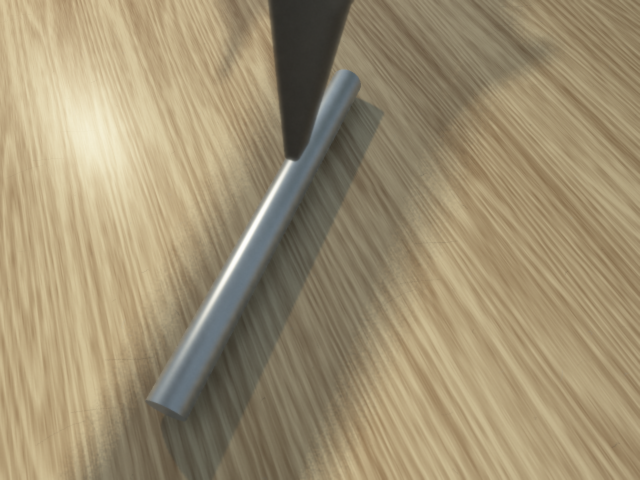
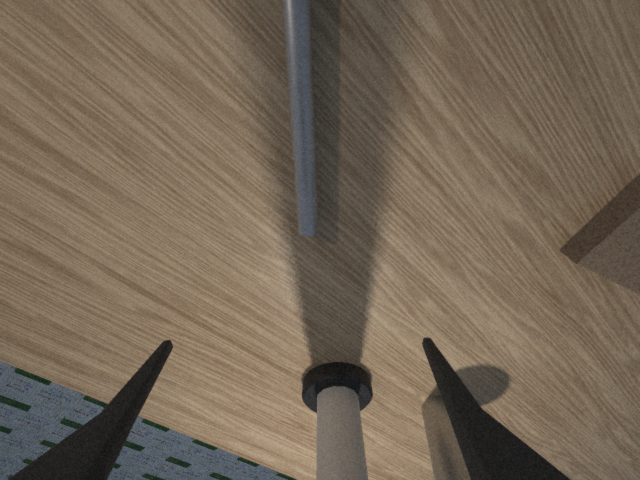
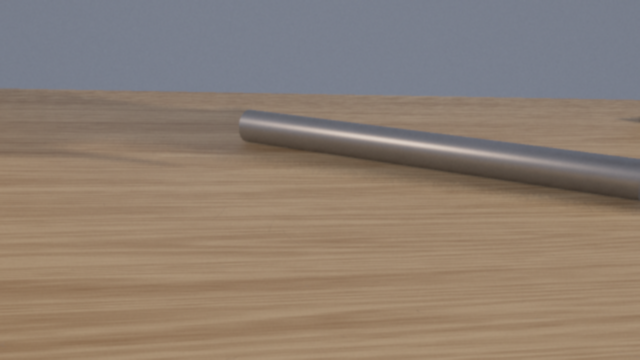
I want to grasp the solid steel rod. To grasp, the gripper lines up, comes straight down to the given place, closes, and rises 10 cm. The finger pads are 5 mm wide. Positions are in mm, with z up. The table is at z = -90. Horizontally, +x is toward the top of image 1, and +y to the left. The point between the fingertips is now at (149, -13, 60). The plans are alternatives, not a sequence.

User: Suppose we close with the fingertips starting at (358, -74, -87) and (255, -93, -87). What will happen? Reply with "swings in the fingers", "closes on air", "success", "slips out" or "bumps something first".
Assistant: slips out

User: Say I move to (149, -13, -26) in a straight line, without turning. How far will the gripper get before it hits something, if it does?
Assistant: All the way

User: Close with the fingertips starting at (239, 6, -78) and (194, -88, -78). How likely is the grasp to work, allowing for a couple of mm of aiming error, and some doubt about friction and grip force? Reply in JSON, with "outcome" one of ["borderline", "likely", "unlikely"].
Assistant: {"outcome": "borderline"}
